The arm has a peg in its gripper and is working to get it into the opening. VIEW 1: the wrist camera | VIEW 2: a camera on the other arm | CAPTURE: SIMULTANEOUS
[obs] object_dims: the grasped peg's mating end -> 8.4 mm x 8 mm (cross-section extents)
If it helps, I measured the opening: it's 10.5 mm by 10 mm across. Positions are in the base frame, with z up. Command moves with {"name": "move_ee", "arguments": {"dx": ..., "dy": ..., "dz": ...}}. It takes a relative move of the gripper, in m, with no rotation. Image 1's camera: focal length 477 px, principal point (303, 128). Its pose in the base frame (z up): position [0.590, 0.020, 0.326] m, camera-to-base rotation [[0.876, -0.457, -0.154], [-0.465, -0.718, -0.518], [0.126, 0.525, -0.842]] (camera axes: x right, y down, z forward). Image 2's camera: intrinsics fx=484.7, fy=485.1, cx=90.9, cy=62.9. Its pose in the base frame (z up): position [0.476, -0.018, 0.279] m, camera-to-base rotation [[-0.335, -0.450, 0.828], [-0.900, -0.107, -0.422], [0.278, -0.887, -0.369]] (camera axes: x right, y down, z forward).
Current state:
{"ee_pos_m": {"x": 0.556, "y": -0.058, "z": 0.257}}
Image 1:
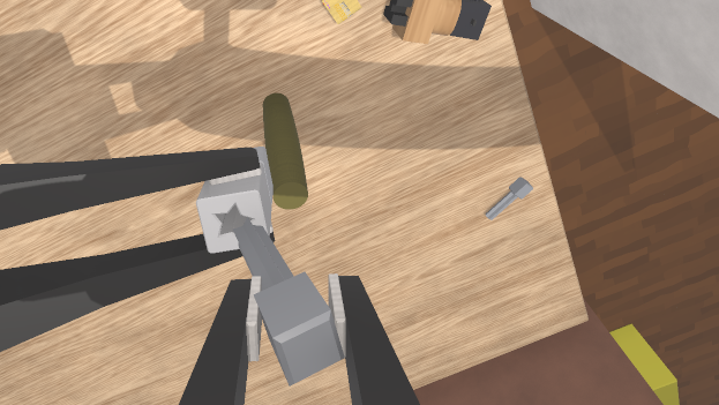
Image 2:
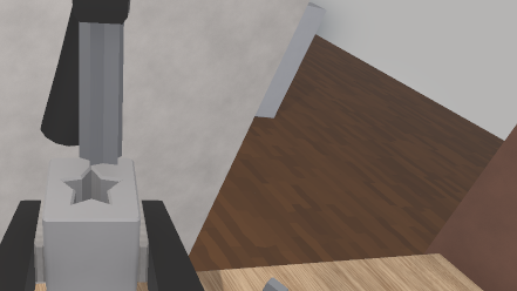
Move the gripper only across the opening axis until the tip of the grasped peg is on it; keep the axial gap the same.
{"name": "move_ee", "arguments": {"dx": -0.003, "dy": 0.003, "dz": -0.001}}
